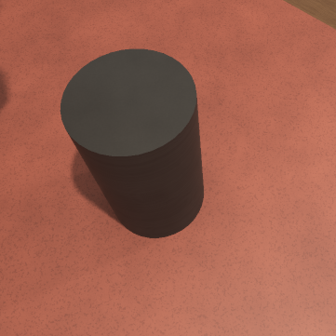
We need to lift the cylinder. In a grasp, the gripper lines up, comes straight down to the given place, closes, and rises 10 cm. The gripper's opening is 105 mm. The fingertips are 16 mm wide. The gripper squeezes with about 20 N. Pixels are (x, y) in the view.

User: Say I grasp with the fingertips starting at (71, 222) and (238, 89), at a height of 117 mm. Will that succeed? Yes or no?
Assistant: No
